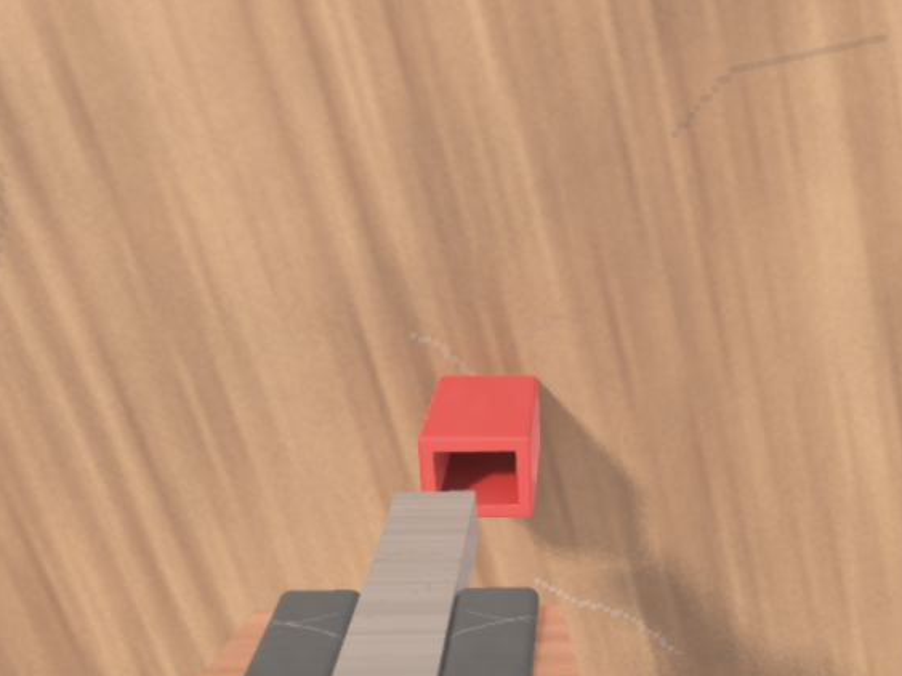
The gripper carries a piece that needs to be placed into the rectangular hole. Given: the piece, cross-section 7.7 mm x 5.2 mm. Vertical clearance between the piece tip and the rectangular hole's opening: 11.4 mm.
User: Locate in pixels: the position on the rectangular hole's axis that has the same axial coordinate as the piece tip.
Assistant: [466, 523]

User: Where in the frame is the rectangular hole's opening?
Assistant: [476, 478]

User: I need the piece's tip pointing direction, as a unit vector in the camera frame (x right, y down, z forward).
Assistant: [-0.08, -0.41, 0.91]

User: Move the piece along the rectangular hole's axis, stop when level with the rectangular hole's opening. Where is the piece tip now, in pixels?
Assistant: [448, 471]

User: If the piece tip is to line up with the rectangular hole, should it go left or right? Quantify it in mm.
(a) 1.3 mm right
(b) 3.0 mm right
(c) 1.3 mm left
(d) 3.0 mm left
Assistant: b

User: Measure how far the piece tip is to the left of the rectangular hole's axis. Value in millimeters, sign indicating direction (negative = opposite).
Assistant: 3.0

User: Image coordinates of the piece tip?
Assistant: [437, 515]
